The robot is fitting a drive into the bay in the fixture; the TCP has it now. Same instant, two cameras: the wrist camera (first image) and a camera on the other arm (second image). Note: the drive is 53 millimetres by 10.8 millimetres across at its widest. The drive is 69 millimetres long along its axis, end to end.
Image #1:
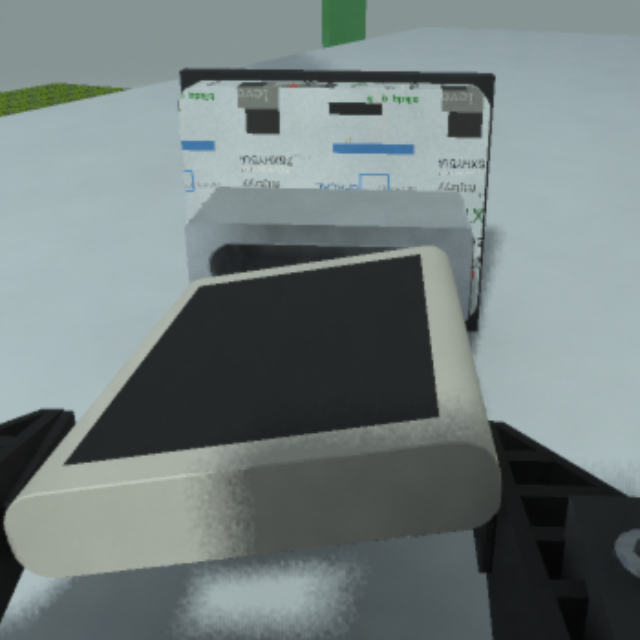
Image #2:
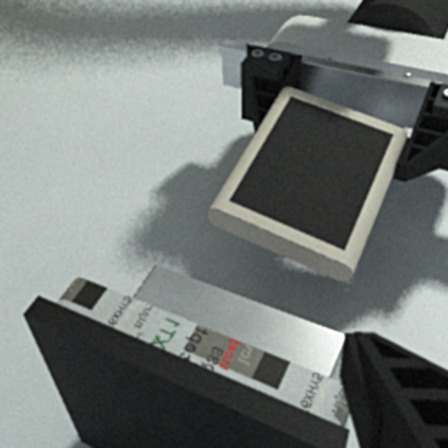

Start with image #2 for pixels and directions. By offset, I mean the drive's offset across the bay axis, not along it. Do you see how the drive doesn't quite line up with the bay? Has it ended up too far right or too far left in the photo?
It's ended up too far left.
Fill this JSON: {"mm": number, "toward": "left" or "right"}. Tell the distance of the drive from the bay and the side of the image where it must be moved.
{"mm": 2.5, "toward": "right"}
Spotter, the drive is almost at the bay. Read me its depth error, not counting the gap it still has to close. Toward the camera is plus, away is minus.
+8.0 mm
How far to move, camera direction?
8.0 mm away from the camera.
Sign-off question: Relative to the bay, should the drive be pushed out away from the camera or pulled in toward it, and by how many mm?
Out away from the camera, 8.0 mm
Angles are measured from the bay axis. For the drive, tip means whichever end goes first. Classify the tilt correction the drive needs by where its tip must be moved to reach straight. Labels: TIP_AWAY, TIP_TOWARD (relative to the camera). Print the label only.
TIP_TOWARD
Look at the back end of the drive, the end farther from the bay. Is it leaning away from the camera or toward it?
Toward it
